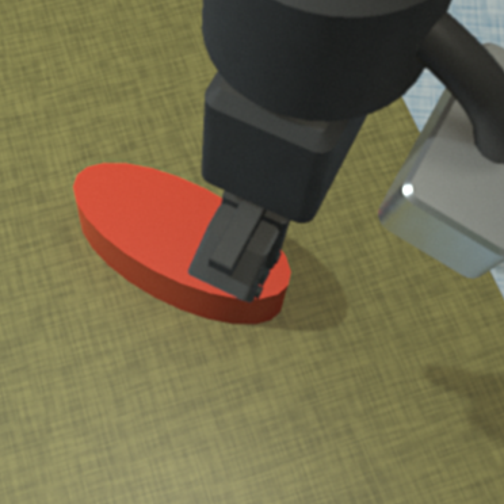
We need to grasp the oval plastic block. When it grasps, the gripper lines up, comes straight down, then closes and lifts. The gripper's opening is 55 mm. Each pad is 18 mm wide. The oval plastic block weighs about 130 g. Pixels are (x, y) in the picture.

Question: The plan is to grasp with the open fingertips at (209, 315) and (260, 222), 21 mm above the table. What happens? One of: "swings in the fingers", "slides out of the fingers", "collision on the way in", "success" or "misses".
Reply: success
